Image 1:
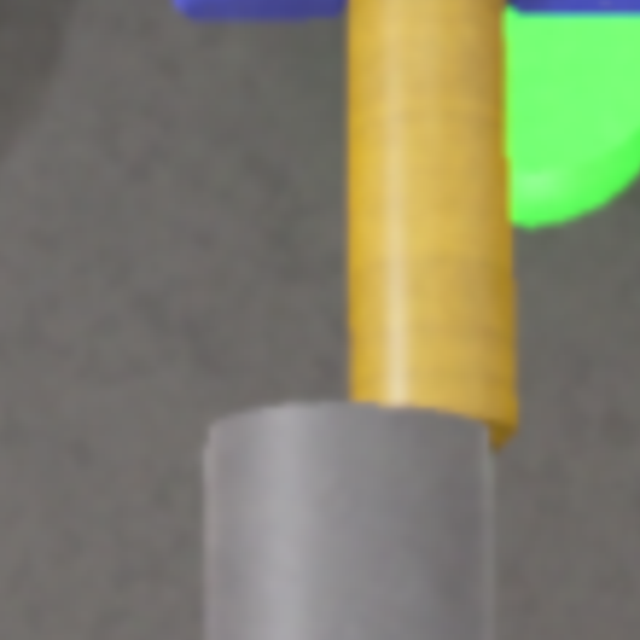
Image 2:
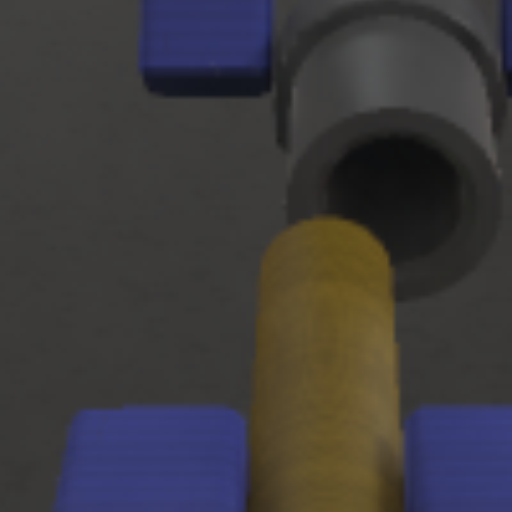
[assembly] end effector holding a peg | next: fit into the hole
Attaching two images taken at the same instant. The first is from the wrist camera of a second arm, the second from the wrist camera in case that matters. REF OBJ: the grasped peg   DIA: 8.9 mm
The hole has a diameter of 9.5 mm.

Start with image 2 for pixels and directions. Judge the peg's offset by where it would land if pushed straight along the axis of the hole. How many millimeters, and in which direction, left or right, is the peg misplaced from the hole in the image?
4.7 mm, left
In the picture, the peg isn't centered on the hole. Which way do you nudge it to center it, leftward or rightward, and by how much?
Rightward, 4.7 mm
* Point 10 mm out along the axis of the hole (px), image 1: [349, 247]
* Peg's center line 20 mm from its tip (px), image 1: [428, 95]
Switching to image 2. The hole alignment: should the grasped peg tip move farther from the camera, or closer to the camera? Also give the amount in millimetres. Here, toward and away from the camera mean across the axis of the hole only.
Closer, 4.6 mm
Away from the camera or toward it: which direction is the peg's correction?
Toward the camera.
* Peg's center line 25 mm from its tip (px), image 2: [325, 476]
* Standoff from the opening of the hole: 0.2 mm
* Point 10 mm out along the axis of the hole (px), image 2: [397, 278]
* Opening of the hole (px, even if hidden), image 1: [349, 433]
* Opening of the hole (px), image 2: [393, 206]
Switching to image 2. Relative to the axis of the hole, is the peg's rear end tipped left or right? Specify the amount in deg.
0°
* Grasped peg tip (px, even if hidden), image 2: [325, 270]
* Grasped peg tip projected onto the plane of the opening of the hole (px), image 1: [434, 452]
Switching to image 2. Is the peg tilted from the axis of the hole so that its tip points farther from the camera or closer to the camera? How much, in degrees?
0°
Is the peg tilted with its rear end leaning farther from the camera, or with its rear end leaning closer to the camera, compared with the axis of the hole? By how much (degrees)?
0°
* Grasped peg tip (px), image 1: [434, 448]
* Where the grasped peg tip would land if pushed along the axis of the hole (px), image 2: [325, 269]
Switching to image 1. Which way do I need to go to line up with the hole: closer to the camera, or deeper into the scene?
Closer to the camera.
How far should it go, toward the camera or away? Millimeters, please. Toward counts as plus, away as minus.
+4.8 mm
